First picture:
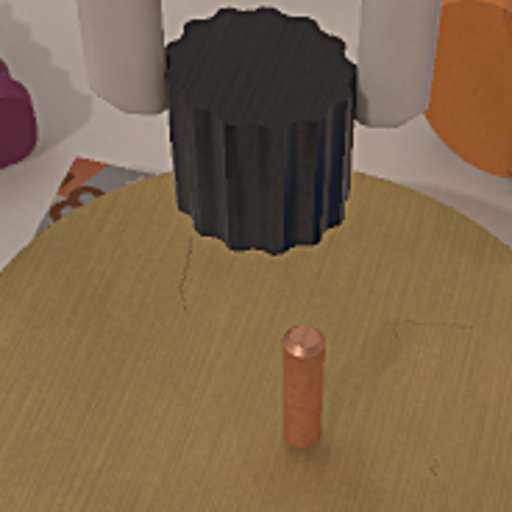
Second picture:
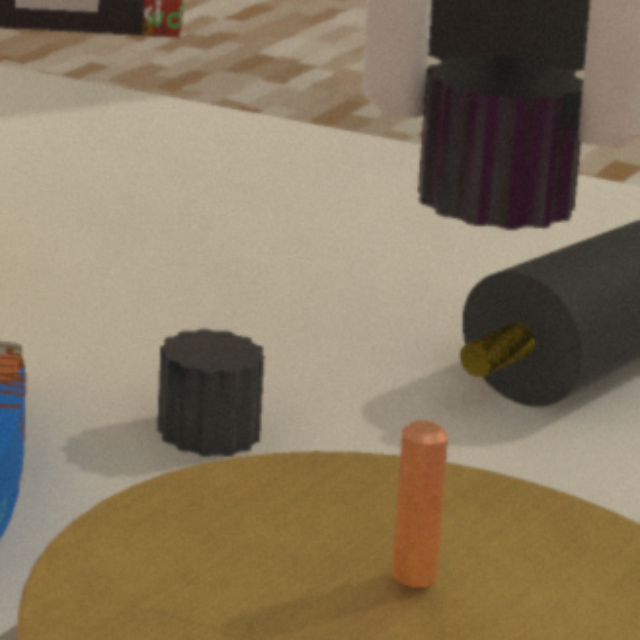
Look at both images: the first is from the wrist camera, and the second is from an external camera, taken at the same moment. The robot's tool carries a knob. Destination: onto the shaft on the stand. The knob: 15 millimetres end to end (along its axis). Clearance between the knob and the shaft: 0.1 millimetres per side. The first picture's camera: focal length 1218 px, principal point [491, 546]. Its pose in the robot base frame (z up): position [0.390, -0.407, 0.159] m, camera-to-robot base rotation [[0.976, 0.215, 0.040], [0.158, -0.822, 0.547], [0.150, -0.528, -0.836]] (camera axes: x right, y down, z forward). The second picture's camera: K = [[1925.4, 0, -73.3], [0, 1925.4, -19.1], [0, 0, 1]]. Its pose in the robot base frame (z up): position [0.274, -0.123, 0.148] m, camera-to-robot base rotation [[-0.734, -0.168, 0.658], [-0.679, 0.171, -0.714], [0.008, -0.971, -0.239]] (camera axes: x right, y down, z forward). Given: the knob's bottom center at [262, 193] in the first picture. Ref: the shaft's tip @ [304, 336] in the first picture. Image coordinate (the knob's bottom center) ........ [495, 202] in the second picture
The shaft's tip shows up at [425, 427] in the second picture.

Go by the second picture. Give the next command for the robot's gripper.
Shift the knob 5.6 mm left and 3.9 mm towards the camera. Then slide it straight on.
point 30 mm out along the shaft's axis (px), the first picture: [311, 133]
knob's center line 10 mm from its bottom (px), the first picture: [262, 109]
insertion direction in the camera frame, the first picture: [-0.15, 0.53, 0.84]
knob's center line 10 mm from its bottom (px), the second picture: [502, 117]
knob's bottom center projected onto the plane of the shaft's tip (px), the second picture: [477, 419]
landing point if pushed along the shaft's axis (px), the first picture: [264, 367]
